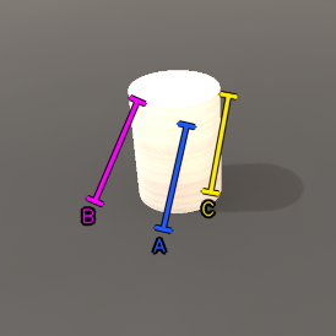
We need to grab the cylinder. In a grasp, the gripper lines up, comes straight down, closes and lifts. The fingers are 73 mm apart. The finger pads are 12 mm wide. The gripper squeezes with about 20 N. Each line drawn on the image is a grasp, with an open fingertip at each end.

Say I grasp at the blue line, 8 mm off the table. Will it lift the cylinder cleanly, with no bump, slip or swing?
Yes
